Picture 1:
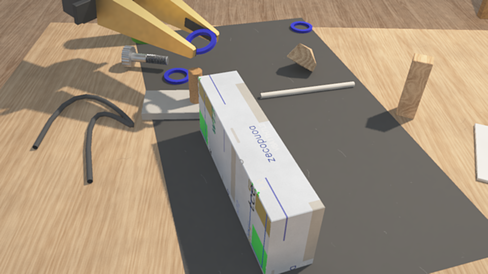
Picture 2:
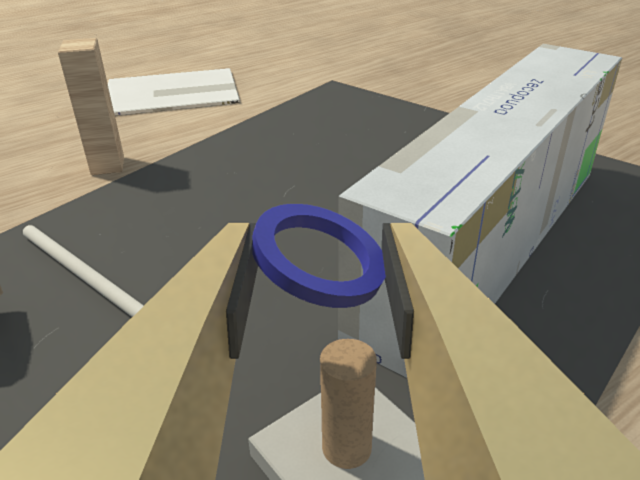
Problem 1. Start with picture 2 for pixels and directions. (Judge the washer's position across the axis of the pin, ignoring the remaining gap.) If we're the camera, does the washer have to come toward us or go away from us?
toward us

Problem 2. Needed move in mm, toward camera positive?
4 mm

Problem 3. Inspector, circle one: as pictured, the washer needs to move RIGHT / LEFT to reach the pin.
Right

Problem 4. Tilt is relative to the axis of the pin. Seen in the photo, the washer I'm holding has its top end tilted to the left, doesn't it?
No
